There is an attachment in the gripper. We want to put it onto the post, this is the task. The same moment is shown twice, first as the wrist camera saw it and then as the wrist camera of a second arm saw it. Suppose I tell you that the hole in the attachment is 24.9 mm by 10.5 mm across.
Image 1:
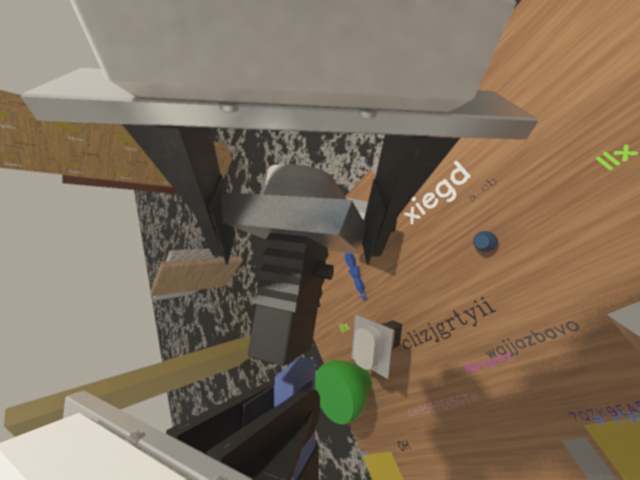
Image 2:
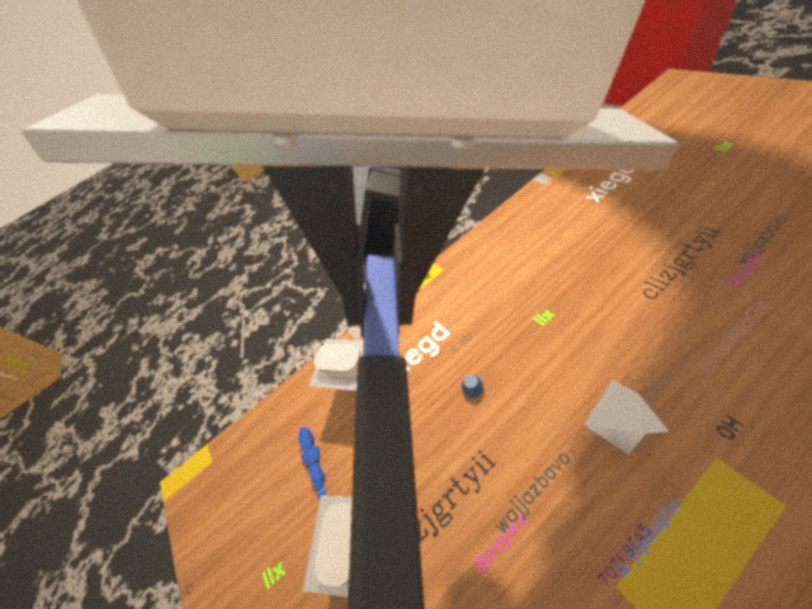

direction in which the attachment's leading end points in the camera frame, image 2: [-0.02, 0.64, -0.77]

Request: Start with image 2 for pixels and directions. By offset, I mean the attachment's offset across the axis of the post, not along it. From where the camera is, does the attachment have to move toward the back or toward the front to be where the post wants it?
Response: back
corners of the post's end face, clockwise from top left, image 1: (274, 377), (299, 356), (316, 359), (293, 382)
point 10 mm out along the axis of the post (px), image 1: (296, 346)
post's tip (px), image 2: (378, 280)

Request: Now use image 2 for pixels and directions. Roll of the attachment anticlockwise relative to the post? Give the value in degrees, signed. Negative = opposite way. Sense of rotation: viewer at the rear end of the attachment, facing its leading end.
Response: 4

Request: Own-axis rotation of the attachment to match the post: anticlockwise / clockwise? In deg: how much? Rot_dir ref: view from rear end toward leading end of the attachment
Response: clockwise, 4°
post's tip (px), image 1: (296, 368)
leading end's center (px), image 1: (282, 352)
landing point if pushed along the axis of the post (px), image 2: (381, 254)
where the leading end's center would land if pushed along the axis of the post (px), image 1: (282, 381)

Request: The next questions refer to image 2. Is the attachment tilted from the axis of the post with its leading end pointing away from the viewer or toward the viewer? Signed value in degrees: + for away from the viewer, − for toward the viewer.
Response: -9

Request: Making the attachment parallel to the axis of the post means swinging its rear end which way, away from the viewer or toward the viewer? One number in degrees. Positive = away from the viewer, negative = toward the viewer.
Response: -9

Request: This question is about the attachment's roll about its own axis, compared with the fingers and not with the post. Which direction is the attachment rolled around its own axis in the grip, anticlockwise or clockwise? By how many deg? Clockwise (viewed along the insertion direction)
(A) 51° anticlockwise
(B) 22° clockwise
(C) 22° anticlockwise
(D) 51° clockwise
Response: B
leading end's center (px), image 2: (380, 233)
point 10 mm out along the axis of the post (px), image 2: (378, 262)

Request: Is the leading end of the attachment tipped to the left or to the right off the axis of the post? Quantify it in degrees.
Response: left, 5°

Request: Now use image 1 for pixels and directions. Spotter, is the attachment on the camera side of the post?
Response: Yes

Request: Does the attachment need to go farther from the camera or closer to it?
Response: Farther from the camera, by 11.5 mm.
